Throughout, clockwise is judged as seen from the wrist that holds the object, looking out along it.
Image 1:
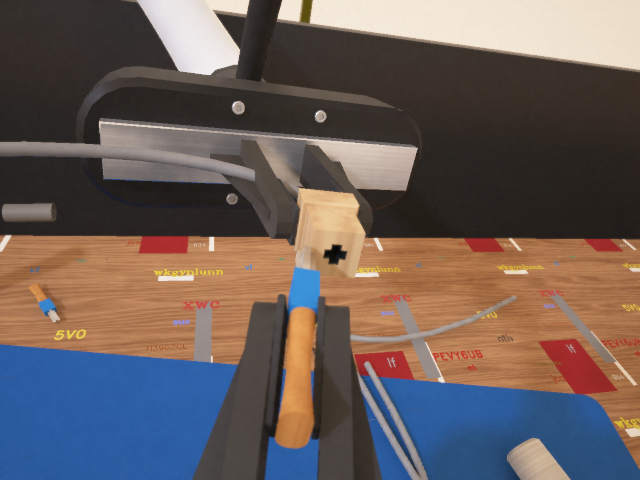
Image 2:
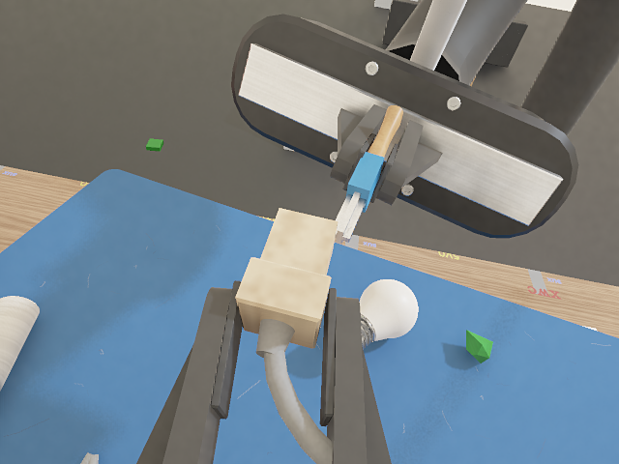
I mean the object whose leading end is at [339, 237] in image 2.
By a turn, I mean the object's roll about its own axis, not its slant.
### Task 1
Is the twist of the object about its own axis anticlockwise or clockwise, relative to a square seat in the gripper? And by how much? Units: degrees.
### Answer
clockwise, 9 degrees
